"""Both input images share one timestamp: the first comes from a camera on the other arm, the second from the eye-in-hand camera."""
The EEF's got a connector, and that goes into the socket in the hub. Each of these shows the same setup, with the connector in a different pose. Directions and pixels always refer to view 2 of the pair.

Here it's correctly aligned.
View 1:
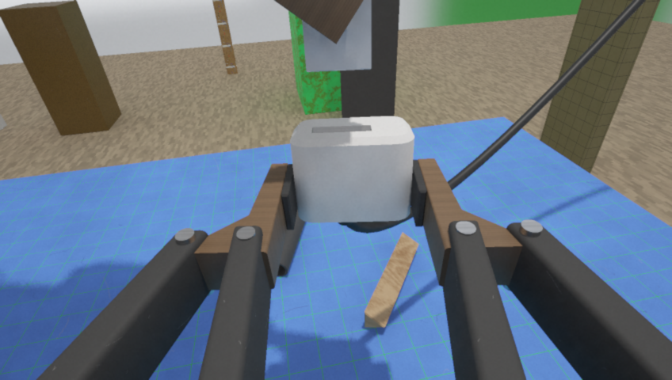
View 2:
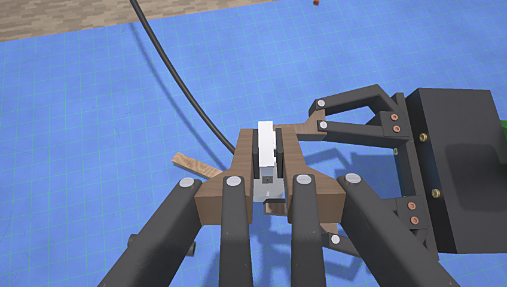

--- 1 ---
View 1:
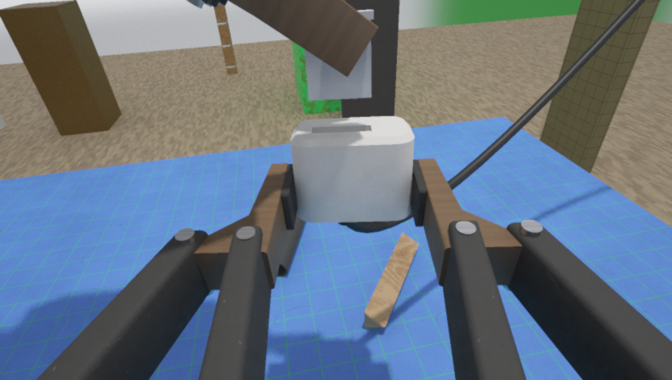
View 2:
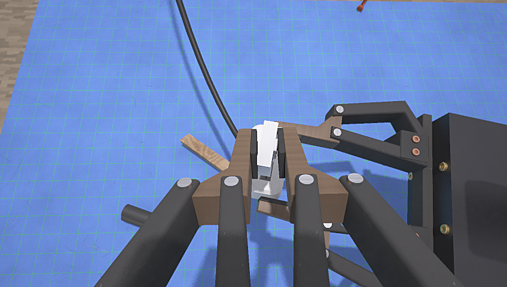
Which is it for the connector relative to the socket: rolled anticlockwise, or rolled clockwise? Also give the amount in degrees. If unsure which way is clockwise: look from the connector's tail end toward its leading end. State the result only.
0 deg
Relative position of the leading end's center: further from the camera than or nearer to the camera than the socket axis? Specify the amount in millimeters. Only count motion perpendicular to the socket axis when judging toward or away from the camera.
0.0 mm
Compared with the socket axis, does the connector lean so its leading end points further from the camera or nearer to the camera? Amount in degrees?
0 deg
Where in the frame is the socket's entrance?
[267, 163]
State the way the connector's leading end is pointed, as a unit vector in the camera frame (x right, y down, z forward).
[0.06, 0.32, 0.94]
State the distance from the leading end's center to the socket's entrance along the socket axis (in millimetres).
9.8
